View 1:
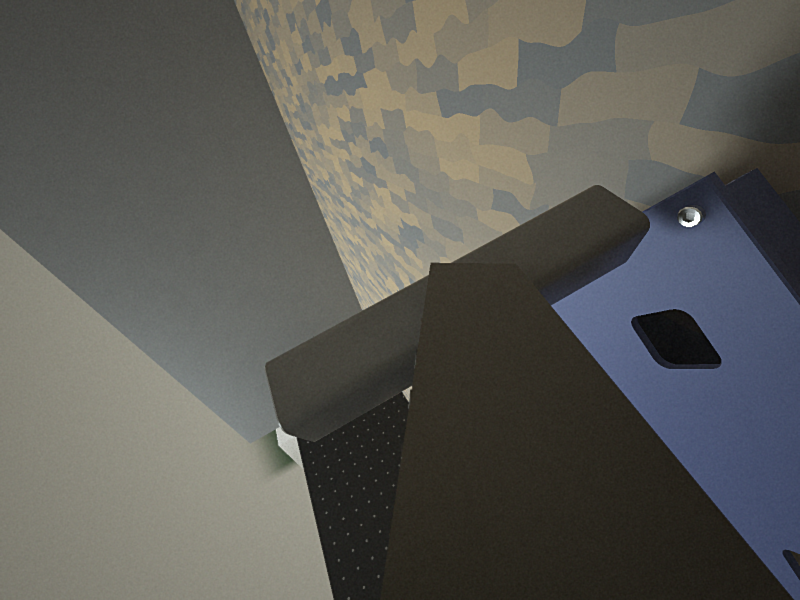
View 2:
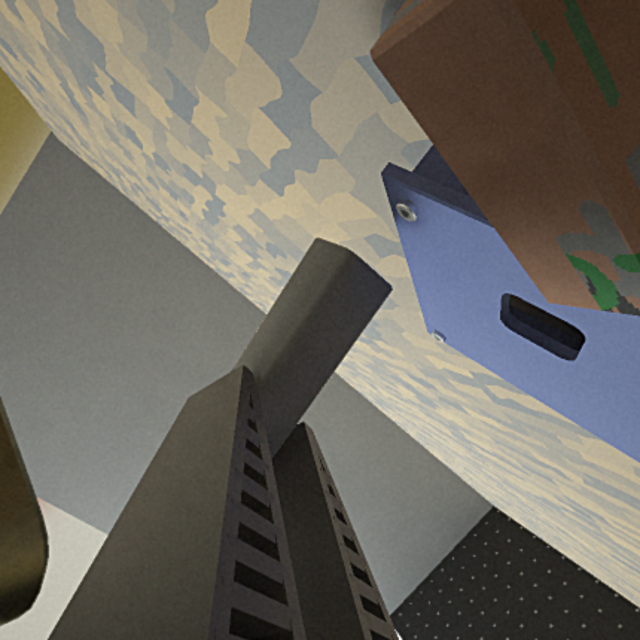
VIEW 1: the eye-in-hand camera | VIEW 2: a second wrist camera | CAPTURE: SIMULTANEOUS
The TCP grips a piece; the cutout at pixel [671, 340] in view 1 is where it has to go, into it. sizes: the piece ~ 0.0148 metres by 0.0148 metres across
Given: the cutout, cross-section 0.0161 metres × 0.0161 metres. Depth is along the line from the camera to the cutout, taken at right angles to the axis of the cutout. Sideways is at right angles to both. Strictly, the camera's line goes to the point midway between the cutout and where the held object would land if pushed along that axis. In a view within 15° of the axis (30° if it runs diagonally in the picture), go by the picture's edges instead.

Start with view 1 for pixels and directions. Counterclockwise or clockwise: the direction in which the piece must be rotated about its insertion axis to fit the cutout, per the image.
clockwise

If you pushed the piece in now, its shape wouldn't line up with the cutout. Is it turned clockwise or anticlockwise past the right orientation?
It's turned anticlockwise past it.

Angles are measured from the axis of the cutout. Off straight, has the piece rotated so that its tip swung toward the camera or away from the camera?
Toward the camera

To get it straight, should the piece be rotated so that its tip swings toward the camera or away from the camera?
Away from the camera

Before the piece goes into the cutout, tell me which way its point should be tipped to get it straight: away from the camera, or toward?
Away

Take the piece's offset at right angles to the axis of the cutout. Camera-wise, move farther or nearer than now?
Farther

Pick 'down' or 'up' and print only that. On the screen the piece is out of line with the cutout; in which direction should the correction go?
down
